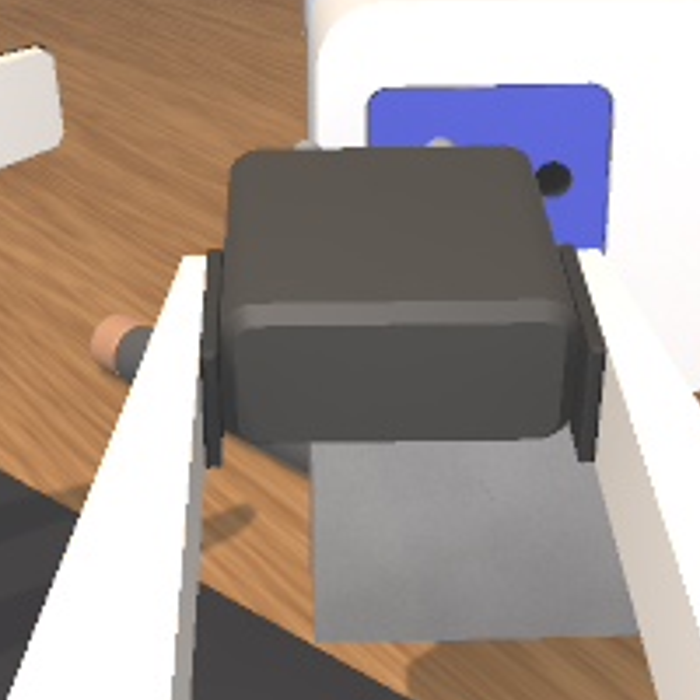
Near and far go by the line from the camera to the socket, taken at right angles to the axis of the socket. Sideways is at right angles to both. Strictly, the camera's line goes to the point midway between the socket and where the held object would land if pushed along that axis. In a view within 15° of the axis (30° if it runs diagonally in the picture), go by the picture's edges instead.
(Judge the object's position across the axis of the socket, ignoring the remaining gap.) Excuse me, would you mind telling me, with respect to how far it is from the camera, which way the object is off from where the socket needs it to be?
Too near the camera
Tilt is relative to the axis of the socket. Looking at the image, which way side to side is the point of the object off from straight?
Right
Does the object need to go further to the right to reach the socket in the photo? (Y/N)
Y
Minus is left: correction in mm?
14.2 mm
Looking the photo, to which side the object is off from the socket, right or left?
Left
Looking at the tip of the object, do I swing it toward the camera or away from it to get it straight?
Away
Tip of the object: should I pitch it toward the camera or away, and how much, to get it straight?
Away, 9.8°
